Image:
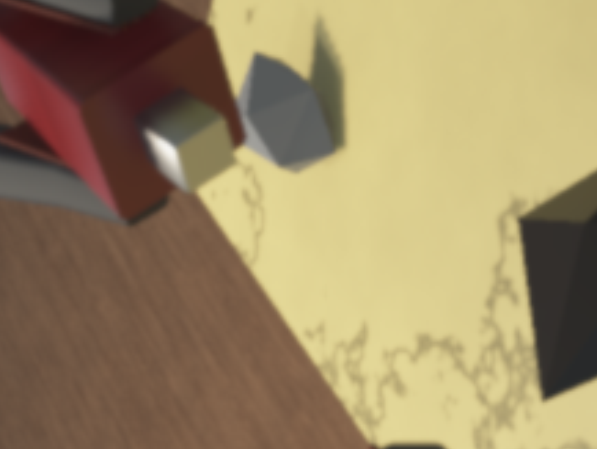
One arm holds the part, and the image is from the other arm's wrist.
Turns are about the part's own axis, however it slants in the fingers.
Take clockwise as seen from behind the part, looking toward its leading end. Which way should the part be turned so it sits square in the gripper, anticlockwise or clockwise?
anticlockwise
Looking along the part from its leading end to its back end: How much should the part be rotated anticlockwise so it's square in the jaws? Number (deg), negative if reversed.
-16
